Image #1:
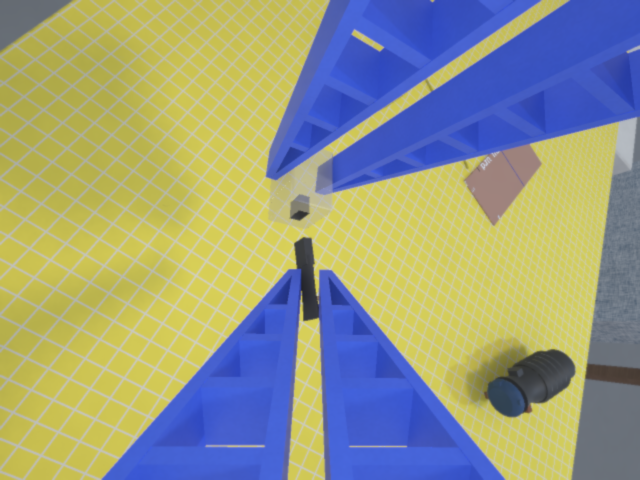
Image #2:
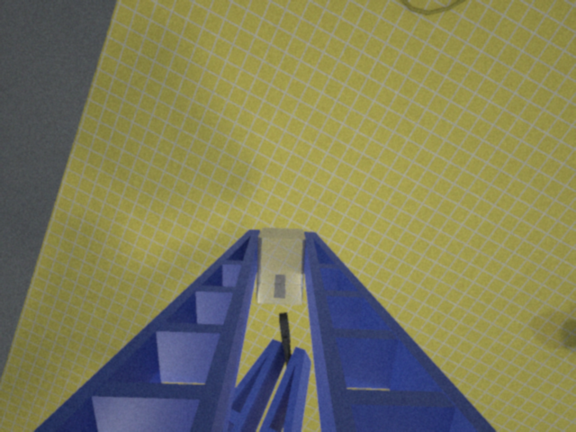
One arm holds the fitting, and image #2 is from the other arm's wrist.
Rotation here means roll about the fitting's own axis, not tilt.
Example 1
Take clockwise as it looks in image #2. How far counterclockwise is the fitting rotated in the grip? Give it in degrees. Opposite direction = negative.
30.7

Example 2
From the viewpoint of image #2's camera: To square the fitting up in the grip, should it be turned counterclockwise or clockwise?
clockwise

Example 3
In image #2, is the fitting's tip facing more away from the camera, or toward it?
toward

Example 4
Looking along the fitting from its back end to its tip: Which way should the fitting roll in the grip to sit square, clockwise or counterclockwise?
counterclockwise

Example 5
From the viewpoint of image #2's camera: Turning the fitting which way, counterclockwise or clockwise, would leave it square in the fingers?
clockwise
